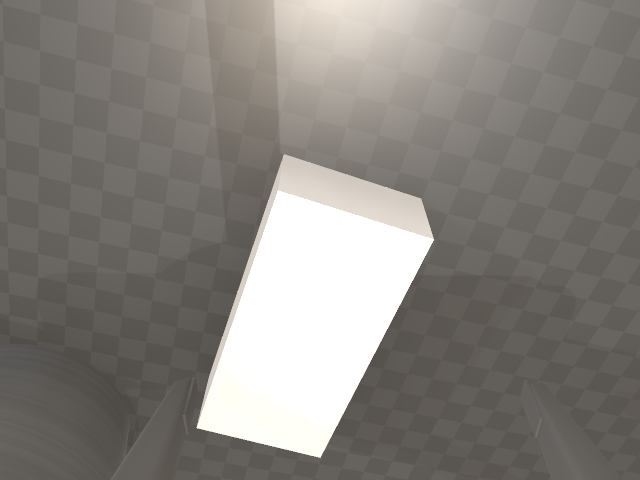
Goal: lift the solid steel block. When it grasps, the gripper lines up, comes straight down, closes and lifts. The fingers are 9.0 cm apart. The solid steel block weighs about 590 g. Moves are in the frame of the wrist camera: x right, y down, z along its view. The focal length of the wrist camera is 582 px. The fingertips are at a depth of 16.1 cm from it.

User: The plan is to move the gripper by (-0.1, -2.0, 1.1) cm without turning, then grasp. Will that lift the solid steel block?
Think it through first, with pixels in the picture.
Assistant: Open fingertips: (201, 308) and (504, 311)
Their height above the table: 0.7 cm
Way in: clear.
The fingers overlap it by 1.5 cm from their tips.
Width at the pads: 4.2 cm
Once gripped, the pads press on it about 15° from head-on.
Weight: about 590 g
Center of mass: (303, 318), 0.1 cm horizontally from the middle of where it's gripped
The pads can hold that.
Answer: Yes.

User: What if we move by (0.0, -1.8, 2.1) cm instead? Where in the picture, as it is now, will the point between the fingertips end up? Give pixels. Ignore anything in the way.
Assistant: (354, 312)

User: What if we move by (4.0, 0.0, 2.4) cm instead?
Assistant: (479, 368)

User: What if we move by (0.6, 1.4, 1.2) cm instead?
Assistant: (375, 424)

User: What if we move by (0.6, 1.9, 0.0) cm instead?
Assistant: (381, 457)
